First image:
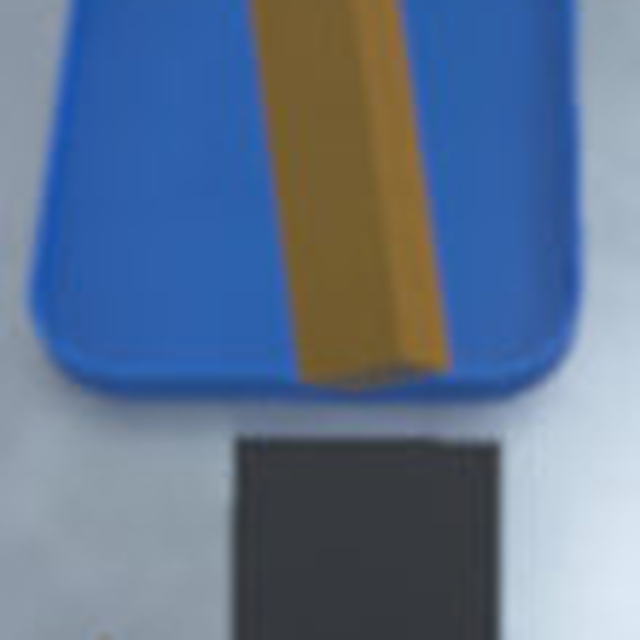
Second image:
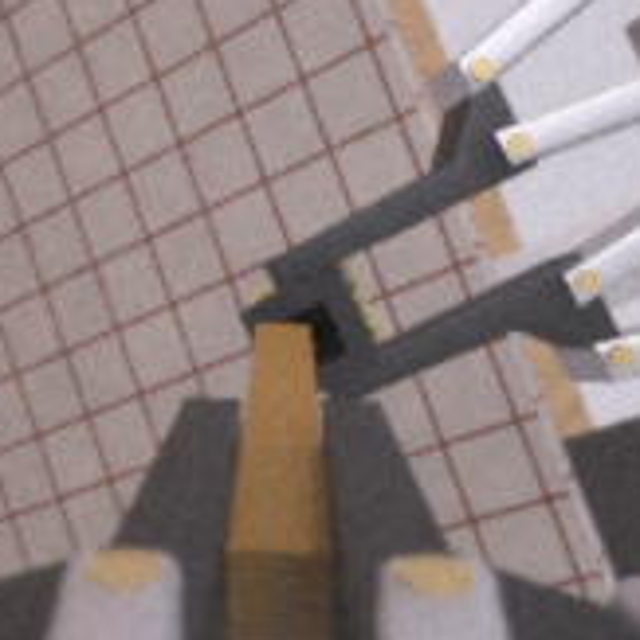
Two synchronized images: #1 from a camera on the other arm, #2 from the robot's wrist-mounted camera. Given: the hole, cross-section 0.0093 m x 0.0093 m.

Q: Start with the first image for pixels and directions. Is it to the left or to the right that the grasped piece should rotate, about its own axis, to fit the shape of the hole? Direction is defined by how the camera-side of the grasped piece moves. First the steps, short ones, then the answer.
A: Across its tip, its midline runs from (326, 388) to (428, 365)
Matched to the hole, that would run from (320, 384) to (433, 369)
So it's rolled about 27° to the left
Answer: right
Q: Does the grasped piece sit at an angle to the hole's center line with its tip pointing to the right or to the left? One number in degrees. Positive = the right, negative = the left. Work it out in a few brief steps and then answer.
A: Tip at (376, 377)
20 mm back along its center line: (339, 107)
If it were straight, that would be at (379, 103)
The difference has a component of 40.3 px to the left
At about 13.78 px/mm, that's 40.3 / 13.78 = 2.9 mm
Its rear end leans asin(2.9 / 20) = 8° that way, so its tip points to the right
Answer: 8
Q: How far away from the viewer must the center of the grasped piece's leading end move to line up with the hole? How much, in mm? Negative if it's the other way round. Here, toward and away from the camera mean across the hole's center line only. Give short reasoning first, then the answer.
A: Tip at (376, 377), hole at (367, 452)
Gap along the axis ≈ 5.9 mm
Pushed straight in, it lands at (375, 459)
Its miss has a component of 6.7 px away from the viewer
Scale that way ≈ 1.61 px/mm
Offset = 6.7 / 1.61 = 4.2 mm
Answer: -4.2
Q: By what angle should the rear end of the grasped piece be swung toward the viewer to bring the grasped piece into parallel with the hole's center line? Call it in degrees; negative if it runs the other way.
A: 1
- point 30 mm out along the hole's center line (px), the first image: (372, 27)
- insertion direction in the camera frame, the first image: [-0.01, 1.00, -0.07]
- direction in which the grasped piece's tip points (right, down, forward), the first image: [0.13, 0.99, -0.08]
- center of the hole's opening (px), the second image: (310, 338)
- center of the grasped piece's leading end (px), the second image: (282, 350)
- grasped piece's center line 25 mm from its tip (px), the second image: (281, 394)
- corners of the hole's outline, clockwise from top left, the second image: (270, 325), (323, 299), (349, 352), (296, 377)
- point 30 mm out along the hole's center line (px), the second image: (302, 359)
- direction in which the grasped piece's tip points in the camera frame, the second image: [0.03, -0.19, 0.98]
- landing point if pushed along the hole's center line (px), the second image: (284, 346)
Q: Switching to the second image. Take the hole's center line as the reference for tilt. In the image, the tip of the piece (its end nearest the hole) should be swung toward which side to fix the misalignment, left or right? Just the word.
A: right
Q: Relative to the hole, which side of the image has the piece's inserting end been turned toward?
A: Left
